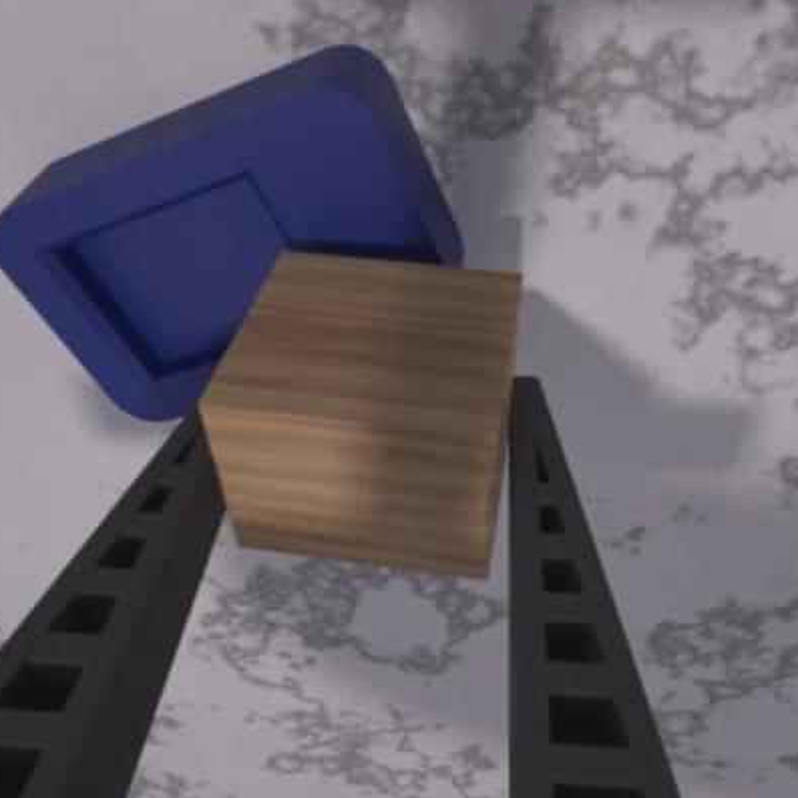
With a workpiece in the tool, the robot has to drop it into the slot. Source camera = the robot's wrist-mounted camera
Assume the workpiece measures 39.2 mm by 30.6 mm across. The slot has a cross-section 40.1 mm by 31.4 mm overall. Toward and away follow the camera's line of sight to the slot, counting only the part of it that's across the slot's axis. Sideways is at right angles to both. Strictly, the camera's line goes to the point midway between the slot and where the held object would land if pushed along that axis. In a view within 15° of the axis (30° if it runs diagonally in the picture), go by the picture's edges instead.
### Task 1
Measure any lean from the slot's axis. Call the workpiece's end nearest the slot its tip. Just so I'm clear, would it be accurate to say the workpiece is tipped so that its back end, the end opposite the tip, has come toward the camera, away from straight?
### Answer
No
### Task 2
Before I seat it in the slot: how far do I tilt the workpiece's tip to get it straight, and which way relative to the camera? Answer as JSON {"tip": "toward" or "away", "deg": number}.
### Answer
{"tip": "away", "deg": 5.1}
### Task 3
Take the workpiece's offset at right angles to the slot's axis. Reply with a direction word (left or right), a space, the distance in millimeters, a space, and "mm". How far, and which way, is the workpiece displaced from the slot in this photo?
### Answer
right 36.8 mm
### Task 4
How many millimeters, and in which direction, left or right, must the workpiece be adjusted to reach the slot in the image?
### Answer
36.8 mm, left
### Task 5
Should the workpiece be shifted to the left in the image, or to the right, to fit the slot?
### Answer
It should be shifted to the left.
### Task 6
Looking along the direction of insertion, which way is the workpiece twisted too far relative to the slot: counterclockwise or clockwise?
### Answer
clockwise
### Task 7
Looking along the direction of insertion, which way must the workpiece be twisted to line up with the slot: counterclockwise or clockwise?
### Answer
counterclockwise
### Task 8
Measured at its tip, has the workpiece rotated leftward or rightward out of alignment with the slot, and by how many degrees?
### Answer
Rightward, 4.9°
